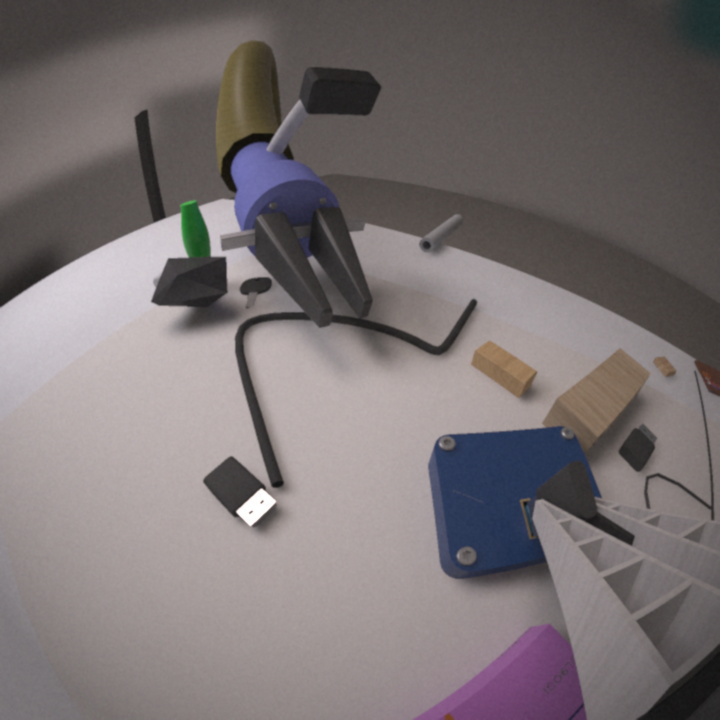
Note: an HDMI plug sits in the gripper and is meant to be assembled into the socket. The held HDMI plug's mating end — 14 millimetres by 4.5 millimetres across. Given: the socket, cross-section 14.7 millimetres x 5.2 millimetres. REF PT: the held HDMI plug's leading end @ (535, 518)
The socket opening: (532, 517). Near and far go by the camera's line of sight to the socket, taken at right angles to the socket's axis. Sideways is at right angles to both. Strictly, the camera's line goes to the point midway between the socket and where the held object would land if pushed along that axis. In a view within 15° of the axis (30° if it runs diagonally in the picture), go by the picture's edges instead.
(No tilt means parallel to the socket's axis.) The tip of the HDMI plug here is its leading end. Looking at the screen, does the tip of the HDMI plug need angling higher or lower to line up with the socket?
Lower

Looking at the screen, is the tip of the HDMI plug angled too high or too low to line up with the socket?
Too high

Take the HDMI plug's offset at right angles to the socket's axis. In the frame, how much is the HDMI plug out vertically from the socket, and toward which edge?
1.0 mm, toward the bottom edge

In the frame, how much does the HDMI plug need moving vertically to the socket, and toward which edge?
1.0 mm, toward the top edge

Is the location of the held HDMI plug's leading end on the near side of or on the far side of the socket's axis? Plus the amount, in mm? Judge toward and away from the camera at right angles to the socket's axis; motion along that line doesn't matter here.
Near side, 0.6 mm
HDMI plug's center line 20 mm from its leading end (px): (564, 500)
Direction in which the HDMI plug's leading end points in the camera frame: [-0.02, 0.67, 0.74]
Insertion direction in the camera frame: [0.00, 0.75, 0.66]
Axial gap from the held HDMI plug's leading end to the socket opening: 1.9 mm
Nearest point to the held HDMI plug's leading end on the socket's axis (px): (534, 515)
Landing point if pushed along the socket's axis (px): (533, 520)
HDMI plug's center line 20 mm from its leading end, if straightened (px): (562, 494)
